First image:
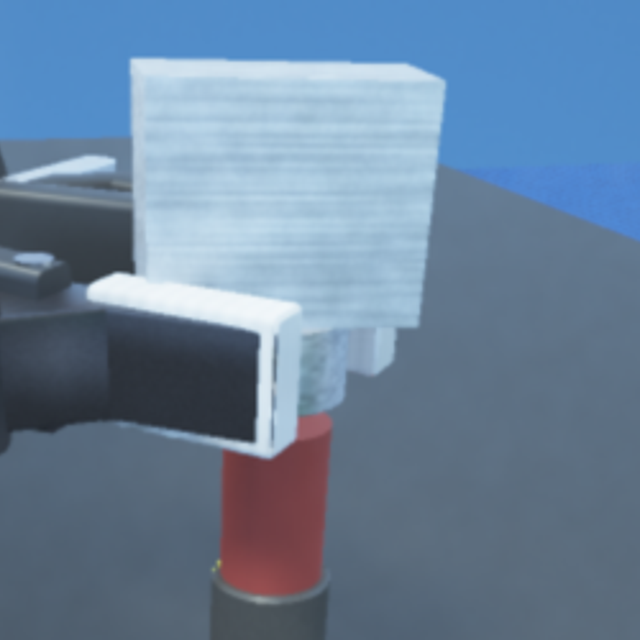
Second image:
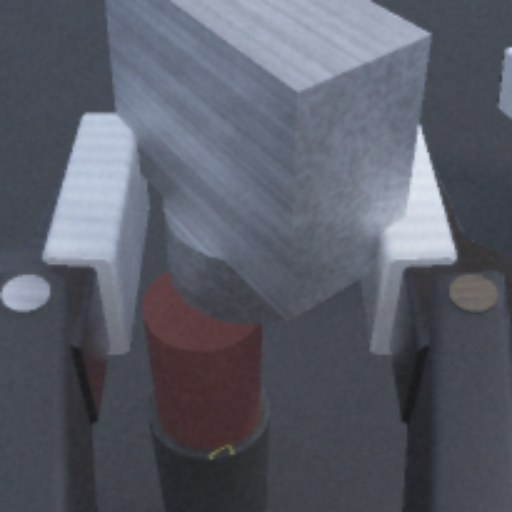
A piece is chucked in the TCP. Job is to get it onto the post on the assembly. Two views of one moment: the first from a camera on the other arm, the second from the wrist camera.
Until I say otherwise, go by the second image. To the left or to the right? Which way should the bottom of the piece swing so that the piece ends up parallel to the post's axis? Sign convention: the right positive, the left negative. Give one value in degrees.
0
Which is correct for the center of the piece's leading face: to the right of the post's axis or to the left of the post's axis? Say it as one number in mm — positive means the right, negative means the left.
5.9
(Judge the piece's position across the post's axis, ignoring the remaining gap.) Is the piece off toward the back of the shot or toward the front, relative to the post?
Toward the back
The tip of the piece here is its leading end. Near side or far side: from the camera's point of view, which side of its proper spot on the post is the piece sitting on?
Far side
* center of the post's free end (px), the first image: [277, 420]
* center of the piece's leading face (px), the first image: [269, 392]
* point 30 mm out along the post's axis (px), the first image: [288, 188]
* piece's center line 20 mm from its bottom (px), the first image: [277, 232]
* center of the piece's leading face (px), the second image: [248, 265]
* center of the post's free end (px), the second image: [202, 304]
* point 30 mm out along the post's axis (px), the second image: [191, 113]
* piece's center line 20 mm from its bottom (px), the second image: [249, 135]
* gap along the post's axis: 6.1 mm
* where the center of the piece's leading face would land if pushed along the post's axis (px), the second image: [248, 297]
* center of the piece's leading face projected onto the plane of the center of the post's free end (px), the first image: [268, 436]
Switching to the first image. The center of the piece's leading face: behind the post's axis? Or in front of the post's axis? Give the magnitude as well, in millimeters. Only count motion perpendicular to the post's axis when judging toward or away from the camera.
in front, 5.9 mm
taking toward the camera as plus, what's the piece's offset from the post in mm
+5.9 mm
